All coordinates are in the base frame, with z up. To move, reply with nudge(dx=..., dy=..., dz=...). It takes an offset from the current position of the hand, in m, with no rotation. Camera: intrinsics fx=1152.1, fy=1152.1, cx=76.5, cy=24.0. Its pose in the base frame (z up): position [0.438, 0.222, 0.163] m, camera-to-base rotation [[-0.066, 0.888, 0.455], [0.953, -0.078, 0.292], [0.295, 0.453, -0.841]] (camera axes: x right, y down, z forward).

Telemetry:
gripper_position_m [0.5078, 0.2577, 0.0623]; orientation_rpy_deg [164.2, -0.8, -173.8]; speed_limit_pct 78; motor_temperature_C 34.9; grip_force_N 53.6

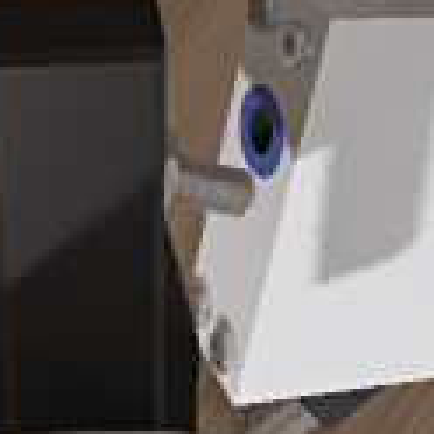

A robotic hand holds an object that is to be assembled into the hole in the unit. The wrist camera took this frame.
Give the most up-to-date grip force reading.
53.6 N
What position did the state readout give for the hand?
[0.5078, 0.2577, 0.0623]
